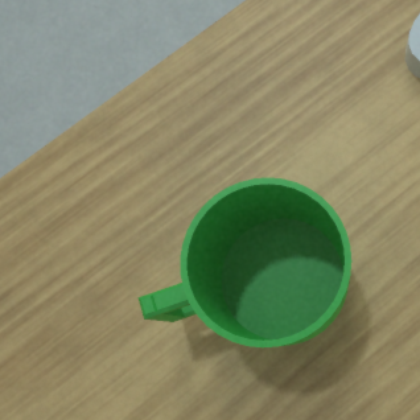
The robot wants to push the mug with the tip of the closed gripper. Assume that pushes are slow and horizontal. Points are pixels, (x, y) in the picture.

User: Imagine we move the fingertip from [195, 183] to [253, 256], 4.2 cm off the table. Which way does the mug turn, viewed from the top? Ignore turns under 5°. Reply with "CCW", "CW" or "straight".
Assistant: straight
